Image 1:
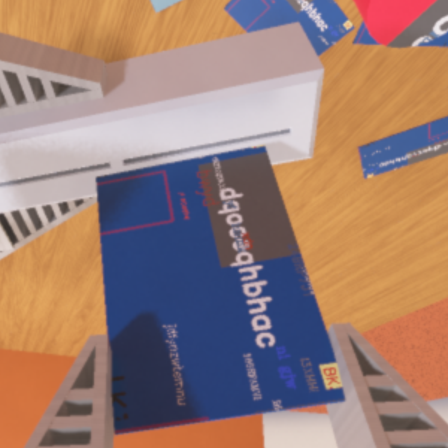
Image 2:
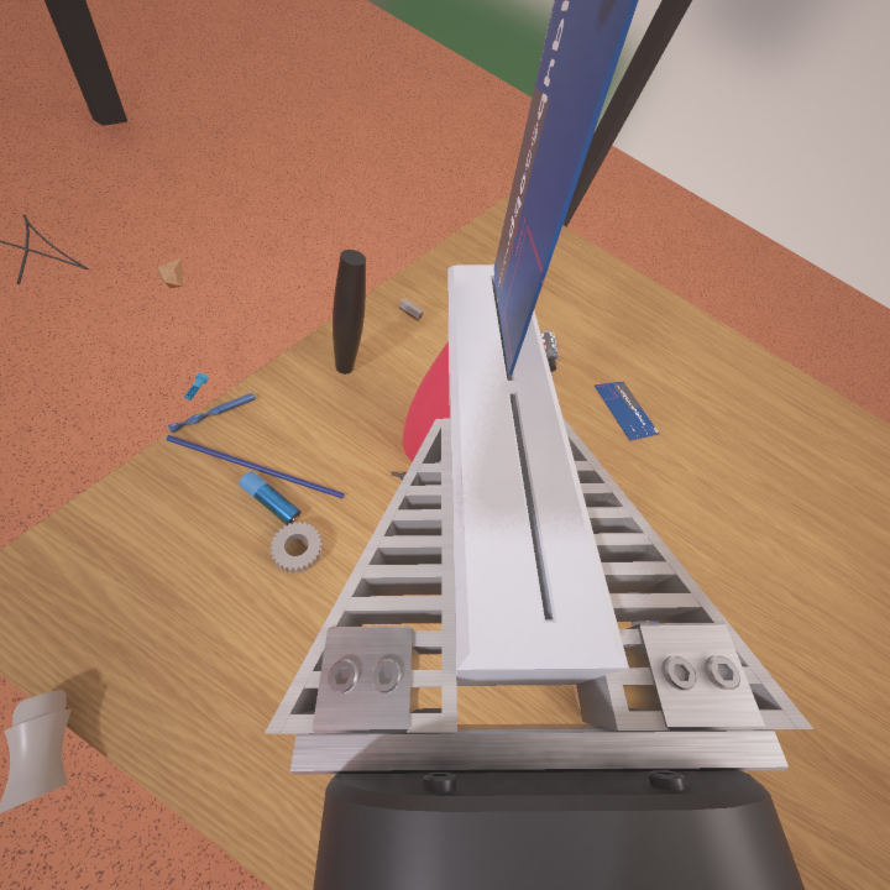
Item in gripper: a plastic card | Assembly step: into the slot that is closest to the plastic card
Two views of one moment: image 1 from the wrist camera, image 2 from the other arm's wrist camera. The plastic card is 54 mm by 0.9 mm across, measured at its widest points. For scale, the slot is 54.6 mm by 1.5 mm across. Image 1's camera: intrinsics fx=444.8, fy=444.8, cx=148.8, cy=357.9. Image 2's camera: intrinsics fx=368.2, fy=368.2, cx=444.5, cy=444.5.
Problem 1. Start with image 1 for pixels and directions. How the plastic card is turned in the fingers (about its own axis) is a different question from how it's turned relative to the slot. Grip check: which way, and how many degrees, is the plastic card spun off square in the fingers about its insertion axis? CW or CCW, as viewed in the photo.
CCW 5.9°
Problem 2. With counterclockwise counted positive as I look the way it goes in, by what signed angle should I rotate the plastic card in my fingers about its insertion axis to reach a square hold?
-5.9°
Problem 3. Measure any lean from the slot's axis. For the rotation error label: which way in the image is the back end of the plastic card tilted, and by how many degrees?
Right, 2.7°
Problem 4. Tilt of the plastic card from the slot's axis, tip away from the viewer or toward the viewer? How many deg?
toward, 8.1°
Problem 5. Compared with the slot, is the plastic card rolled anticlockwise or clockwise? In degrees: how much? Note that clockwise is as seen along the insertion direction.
clockwise, 1.7°
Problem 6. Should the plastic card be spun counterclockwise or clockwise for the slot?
Counterclockwise
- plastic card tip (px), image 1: (178, 161)
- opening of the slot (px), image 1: (205, 147)
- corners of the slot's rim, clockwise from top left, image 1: (126, 159), (288, 129), (287, 134), (127, 163)
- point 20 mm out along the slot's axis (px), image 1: (211, 184)
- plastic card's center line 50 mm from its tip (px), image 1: (204, 290)
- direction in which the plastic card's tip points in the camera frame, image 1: [-0.11, -0.89, 0.45]
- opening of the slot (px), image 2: (500, 319)
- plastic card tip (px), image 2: (500, 314)
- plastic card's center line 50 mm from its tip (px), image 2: (568, 59)
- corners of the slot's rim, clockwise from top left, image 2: (491, 275), (495, 275), (512, 377), (507, 377)
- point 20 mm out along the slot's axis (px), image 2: (508, 254)
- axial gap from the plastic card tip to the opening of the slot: 8 mm
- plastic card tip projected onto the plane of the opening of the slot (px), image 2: (498, 337)
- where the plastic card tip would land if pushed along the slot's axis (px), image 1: (177, 147)
